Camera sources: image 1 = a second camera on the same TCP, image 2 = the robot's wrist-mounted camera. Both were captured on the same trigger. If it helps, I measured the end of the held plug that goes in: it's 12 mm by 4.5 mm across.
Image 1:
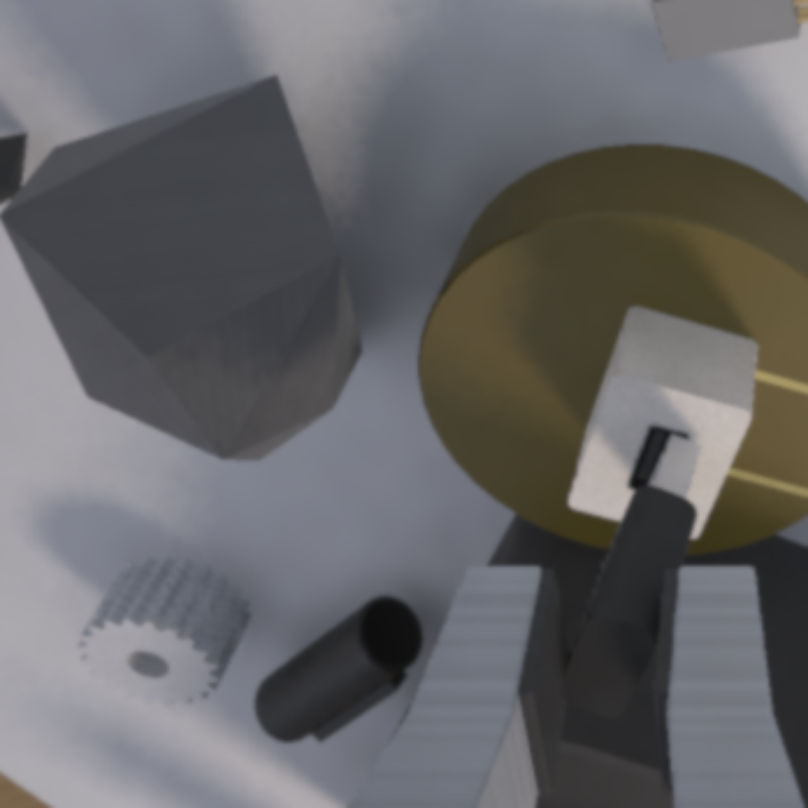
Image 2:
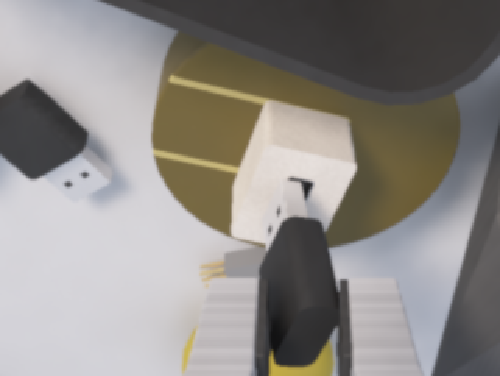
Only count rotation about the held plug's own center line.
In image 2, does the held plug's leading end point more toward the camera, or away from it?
away
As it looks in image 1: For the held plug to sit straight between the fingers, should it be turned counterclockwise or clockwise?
counterclockwise
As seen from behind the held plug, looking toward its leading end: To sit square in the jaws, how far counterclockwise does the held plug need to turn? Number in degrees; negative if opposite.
20
